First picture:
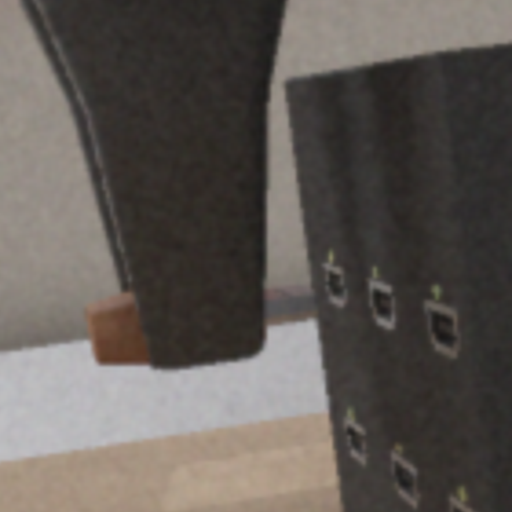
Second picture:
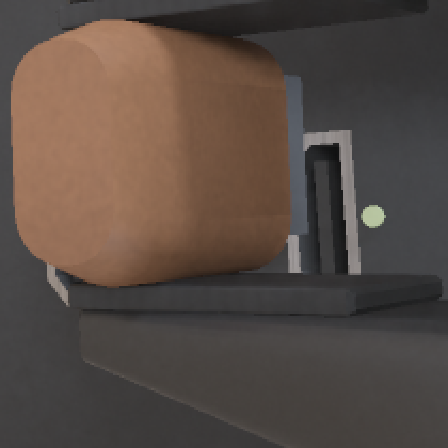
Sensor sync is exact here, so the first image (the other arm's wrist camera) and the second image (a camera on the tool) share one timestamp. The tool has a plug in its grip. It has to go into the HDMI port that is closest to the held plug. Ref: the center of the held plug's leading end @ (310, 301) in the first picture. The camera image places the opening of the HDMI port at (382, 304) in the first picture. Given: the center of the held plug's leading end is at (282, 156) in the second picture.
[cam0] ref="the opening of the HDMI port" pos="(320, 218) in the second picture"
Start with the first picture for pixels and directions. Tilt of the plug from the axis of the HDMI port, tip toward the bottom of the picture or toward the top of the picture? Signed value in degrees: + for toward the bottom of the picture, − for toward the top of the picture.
0.0
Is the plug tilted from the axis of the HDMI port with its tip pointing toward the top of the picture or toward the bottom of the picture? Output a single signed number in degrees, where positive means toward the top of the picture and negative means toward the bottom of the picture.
0.0
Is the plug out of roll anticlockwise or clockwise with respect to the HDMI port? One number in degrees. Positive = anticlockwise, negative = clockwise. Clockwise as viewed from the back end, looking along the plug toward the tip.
-1.5
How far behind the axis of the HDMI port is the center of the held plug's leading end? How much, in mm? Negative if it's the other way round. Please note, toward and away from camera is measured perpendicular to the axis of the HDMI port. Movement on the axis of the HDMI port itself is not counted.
5.7
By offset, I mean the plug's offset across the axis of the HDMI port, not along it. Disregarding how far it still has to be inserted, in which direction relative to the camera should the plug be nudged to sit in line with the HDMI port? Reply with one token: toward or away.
toward
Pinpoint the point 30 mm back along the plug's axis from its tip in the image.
(122, 330)
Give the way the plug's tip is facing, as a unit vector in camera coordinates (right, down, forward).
[0.95, -0.16, 0.27]
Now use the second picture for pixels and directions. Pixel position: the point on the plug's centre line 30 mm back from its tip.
(98, 152)
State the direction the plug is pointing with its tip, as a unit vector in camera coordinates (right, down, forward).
[0.67, 0.01, 0.74]
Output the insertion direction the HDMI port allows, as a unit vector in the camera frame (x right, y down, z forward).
[0.67, 0.01, 0.74]
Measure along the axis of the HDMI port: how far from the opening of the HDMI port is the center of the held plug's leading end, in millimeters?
10.4 mm
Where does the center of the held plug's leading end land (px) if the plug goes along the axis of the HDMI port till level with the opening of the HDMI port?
(331, 157)
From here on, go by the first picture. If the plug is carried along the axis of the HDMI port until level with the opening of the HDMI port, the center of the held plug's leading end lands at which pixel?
(373, 292)
